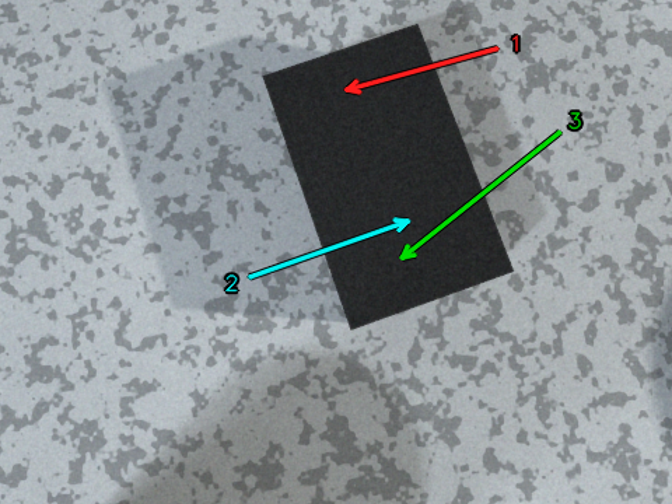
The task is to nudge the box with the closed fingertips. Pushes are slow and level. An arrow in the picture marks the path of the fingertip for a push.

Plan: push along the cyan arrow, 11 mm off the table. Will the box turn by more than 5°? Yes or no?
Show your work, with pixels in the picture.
The push goes from (250, 276) to (407, 221).
In the picture, it goes mostly right.
The center of mass is at (381, 183).
The push's line passes below the center of mass.
Pushing right, below the center of mass, turns it counterclockwise.
Answer: Yes
